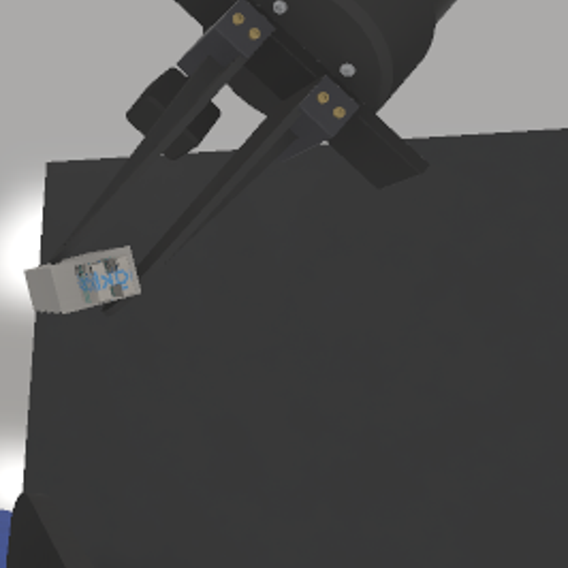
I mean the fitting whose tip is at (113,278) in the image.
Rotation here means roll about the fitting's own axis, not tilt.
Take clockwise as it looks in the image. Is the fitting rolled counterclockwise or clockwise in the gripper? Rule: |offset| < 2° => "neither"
clockwise
